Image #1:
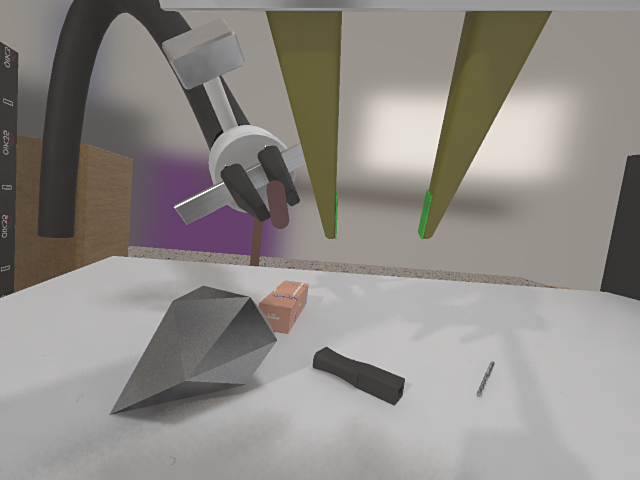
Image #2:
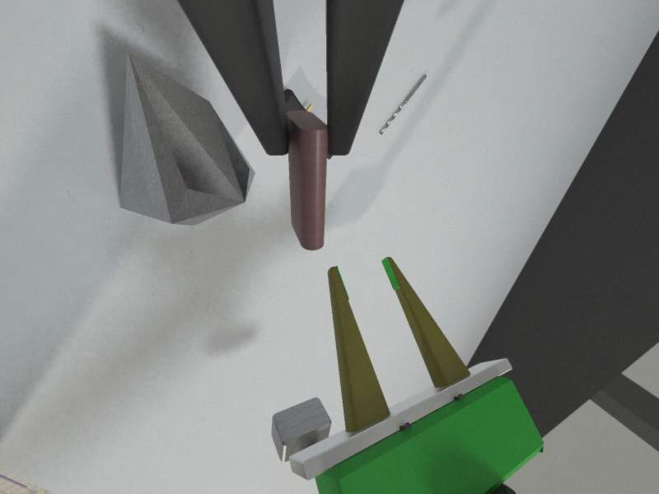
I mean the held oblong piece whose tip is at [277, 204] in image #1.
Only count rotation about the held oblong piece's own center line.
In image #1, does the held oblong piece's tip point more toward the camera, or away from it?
Toward
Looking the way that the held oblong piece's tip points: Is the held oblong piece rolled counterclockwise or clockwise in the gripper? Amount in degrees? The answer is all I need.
Counterclockwise, 19°
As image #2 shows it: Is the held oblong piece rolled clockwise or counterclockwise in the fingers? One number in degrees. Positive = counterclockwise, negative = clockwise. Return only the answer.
19
